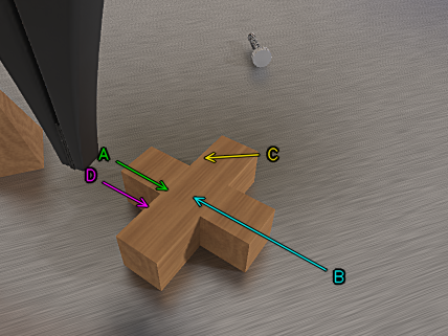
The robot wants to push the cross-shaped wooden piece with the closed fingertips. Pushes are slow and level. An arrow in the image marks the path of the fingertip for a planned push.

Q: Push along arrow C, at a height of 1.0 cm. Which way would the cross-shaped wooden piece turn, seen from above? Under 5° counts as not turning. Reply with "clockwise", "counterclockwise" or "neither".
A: counterclockwise
